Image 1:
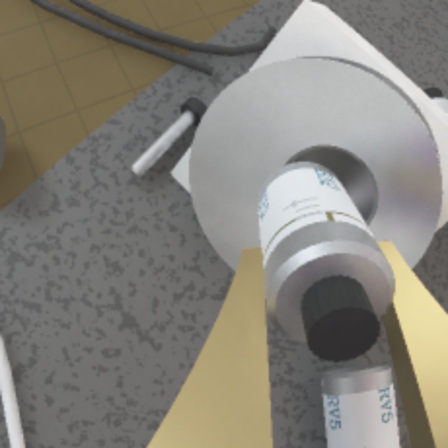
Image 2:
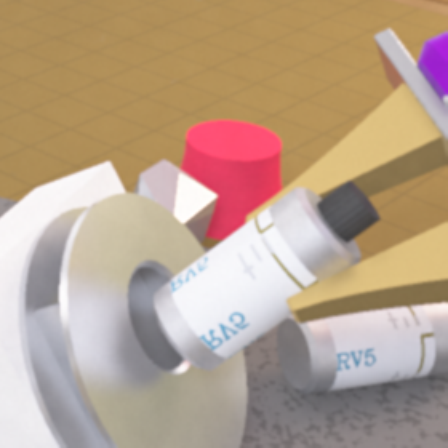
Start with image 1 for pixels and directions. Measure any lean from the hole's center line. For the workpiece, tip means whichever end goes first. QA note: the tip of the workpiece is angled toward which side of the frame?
Left
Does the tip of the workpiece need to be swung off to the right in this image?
Yes.
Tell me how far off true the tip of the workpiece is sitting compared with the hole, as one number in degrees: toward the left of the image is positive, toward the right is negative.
23°
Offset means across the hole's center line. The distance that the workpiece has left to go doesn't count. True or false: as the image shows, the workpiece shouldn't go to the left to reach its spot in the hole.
True
